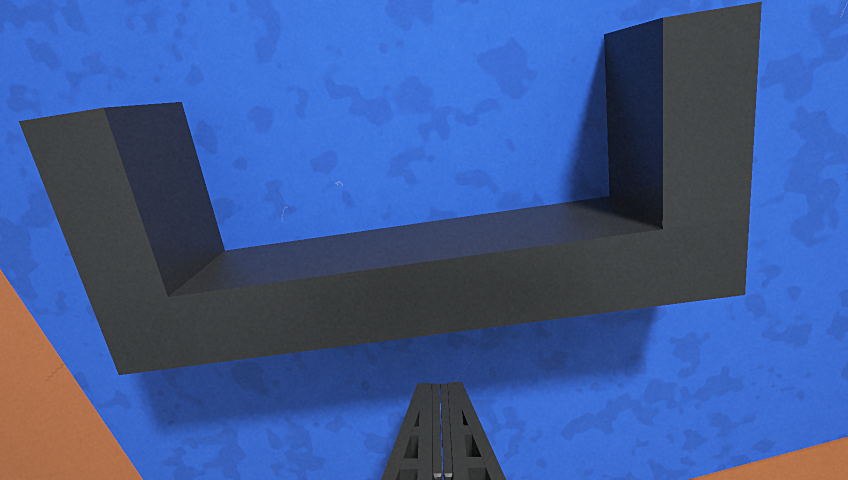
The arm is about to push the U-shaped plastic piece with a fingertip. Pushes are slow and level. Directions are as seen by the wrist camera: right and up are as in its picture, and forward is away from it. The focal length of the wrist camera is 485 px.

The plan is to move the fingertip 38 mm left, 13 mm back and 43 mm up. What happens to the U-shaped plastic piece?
It slides, and turns clockwise by about 15° (seen from above).

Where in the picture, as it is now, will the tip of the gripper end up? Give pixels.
[294, 253]

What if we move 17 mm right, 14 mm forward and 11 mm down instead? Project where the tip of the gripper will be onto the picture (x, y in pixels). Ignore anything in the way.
[491, 422]
